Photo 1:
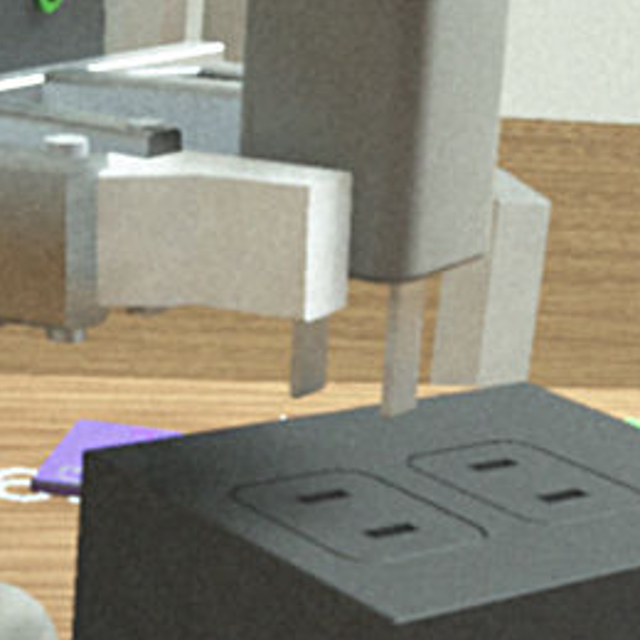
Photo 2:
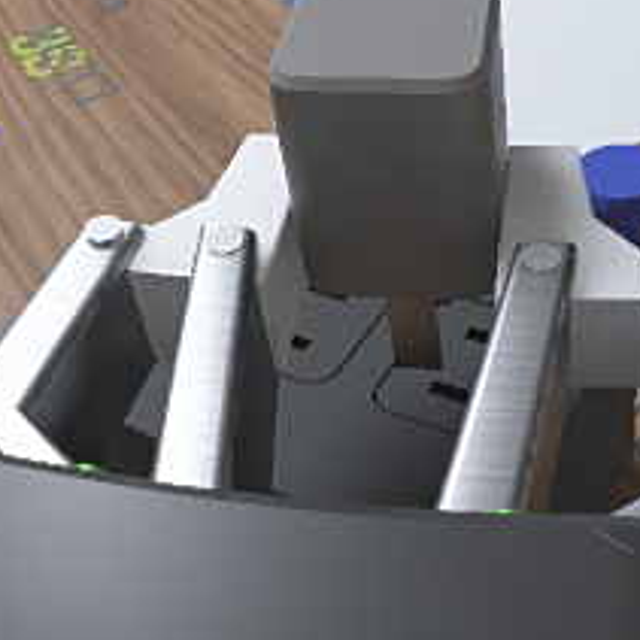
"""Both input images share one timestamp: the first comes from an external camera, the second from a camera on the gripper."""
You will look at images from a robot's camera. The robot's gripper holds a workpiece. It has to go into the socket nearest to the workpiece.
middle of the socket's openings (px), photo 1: (356, 513)
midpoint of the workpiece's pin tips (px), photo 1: (351, 404)
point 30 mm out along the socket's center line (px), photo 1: (383, 270)
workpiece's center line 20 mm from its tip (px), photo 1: (362, 242)
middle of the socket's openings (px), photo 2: (471, 365)
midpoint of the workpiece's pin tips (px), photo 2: (425, 334)
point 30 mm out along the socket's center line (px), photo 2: (456, 213)
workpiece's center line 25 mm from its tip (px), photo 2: (407, 201)
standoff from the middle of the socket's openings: 11.5 mm
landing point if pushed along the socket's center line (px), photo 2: (432, 387)
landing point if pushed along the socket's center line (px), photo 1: (342, 492)
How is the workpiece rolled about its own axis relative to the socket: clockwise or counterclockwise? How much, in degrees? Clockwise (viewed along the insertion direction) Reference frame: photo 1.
20° counterclockwise
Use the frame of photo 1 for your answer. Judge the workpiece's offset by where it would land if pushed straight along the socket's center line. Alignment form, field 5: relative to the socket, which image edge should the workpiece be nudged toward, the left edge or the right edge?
Right edge
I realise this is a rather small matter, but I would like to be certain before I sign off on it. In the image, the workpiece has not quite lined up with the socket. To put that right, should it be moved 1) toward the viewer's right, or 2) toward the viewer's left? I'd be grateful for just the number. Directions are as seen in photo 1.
1
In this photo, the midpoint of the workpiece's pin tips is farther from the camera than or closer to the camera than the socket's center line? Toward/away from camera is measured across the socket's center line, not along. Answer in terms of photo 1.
farther
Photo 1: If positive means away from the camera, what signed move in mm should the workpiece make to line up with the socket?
-7.0 mm
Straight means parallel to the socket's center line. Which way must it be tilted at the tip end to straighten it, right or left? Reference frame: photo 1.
left
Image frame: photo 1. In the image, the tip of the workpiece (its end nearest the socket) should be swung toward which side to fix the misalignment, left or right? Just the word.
left
